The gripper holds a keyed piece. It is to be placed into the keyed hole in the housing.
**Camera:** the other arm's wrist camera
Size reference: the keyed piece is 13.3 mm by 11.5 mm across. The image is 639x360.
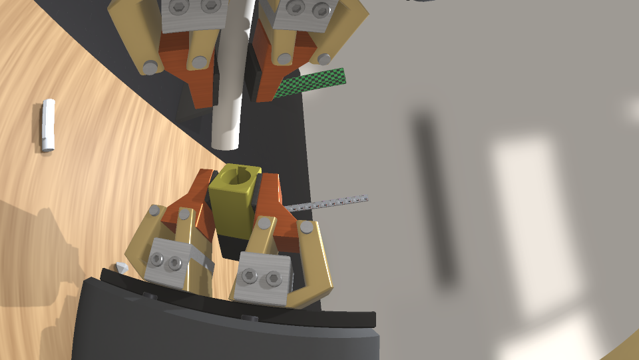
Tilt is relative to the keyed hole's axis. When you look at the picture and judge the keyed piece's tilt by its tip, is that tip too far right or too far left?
The tip is too far left.
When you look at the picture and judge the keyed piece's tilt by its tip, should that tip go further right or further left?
The tip should go further right.
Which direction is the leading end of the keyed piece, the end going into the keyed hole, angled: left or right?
left
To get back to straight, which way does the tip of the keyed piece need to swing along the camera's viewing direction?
Away from the camera
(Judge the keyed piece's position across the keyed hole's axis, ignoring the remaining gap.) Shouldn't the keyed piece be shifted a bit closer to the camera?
Yes
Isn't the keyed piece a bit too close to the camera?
No
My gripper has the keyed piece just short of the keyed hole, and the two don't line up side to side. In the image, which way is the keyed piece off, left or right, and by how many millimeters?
Left, 3.5 mm
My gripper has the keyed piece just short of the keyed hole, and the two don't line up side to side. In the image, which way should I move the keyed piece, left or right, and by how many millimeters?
Right, 3.5 mm
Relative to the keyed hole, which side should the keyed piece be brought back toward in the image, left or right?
Right
